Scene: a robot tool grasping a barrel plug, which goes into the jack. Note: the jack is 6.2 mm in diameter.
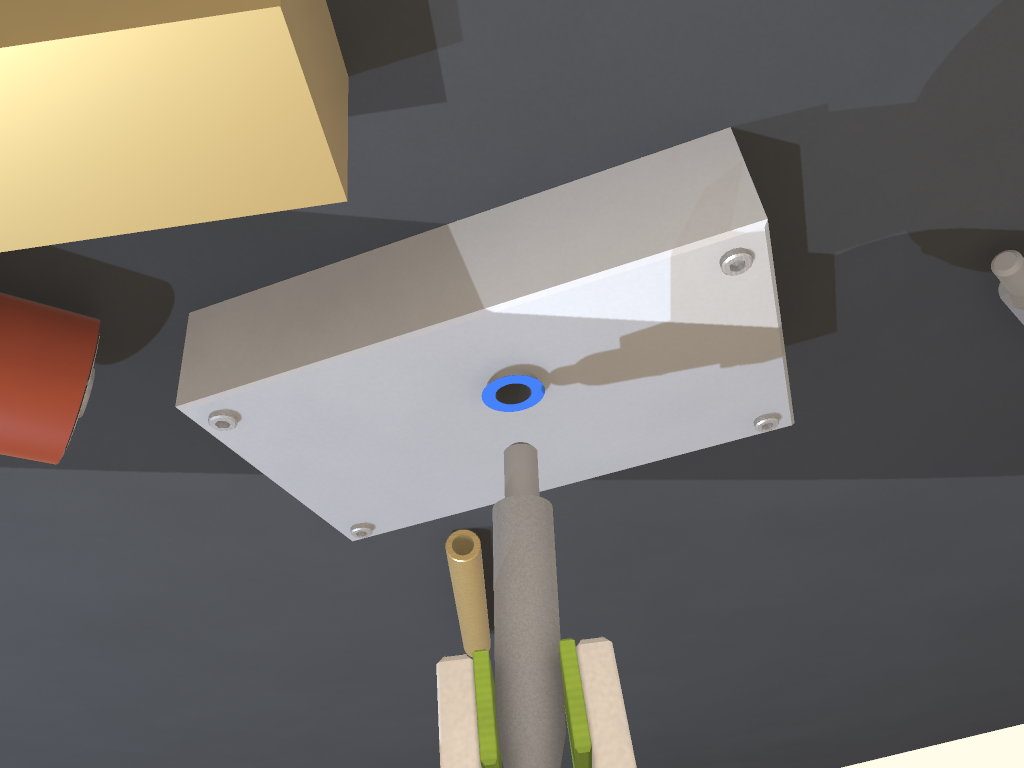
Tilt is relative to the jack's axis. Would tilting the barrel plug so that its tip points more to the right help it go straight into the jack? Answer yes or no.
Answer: no
